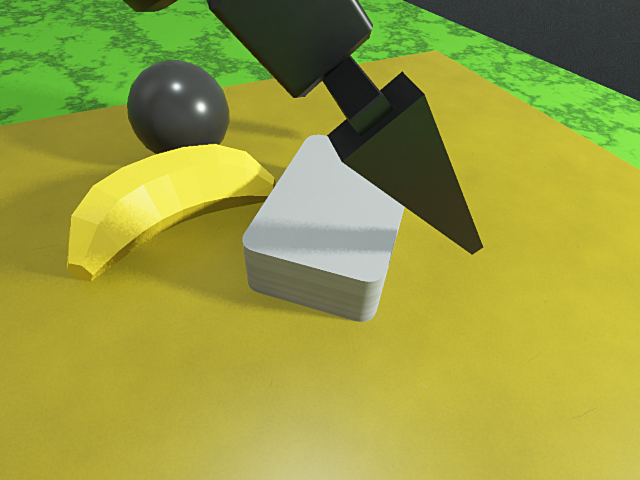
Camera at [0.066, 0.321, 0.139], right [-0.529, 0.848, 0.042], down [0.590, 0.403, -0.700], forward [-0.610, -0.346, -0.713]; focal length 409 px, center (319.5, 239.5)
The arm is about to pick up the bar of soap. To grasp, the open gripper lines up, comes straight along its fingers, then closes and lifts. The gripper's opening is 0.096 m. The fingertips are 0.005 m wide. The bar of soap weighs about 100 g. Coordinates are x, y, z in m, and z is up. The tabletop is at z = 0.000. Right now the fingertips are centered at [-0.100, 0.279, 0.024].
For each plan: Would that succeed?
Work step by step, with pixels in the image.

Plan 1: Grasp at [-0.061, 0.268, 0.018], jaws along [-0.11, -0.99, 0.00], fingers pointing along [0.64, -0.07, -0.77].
Open fingertips: [277, 172] and [457, 269]
Their height above the table: 0.018 m
Way in: clear.
The fingers overlap it by 0.013 m from their tips.
Width at the pads: 0.059 m
Once gripped, the pads press on it about 15° from head-on.
Weight: about 100 g
Center of mass: [337, 216]
The pads can hold that.
Answer: Yes
